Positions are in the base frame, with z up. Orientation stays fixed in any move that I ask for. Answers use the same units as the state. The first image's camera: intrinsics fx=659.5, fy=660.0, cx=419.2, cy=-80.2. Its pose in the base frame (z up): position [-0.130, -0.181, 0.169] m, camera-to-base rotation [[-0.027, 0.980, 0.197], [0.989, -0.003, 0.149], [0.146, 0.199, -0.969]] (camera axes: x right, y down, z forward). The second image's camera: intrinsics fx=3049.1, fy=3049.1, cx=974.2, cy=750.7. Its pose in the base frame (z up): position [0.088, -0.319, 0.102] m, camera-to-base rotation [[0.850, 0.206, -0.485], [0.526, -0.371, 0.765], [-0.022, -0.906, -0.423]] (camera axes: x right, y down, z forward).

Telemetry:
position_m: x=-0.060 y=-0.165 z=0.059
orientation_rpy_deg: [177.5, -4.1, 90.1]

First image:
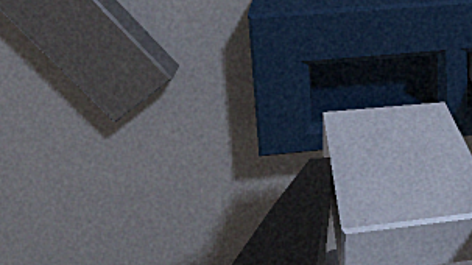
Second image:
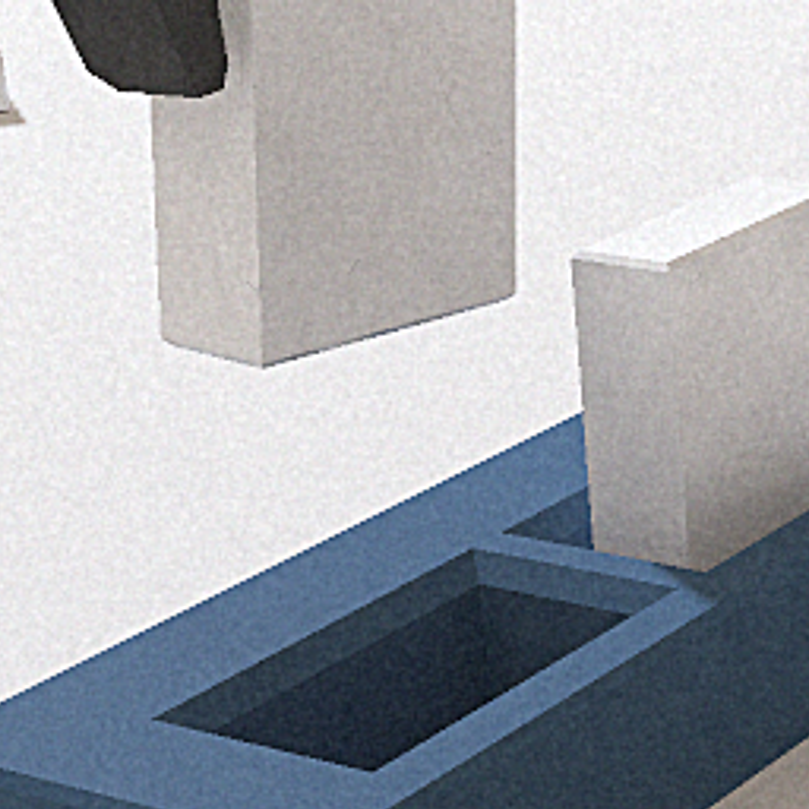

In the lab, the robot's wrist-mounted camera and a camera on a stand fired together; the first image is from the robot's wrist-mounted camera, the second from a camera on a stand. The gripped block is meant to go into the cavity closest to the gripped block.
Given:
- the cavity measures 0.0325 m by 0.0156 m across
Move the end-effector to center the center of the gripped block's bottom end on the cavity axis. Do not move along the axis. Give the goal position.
x=-0.056 y=-0.165 z=0.059
